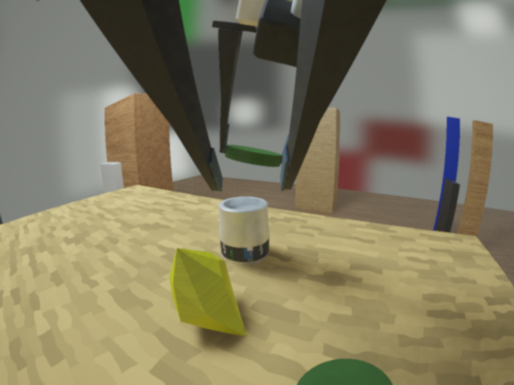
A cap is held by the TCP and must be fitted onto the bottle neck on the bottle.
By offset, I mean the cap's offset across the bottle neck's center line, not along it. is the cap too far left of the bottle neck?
no
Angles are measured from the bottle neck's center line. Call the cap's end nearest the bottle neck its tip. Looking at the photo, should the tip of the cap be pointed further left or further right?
It should be pointed further right.
